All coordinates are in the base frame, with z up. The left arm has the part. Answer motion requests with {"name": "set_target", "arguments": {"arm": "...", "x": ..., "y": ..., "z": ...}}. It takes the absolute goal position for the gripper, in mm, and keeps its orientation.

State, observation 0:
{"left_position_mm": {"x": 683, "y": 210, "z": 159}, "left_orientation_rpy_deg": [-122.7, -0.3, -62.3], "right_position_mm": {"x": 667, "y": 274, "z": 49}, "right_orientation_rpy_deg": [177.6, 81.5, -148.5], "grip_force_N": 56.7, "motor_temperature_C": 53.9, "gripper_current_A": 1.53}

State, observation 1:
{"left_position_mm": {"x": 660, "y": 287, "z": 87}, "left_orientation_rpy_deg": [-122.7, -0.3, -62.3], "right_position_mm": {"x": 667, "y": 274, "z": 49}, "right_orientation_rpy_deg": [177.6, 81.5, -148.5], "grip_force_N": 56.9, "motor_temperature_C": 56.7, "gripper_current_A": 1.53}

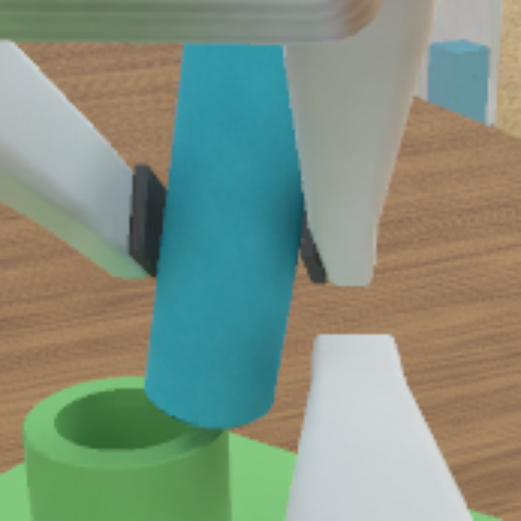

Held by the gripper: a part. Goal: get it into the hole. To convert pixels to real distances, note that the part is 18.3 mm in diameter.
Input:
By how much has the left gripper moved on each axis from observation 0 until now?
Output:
{"x": -23, "y": 77, "z": -72}
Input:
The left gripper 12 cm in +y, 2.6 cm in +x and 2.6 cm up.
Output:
{"name": "set_target", "arguments": {"arm": "left", "x": 686, "y": 407, "z": 113}}
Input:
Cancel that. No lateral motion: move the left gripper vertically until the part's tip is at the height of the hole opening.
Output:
{"name": "set_target", "arguments": {"arm": "left", "x": 660, "y": 287, "z": 83}}
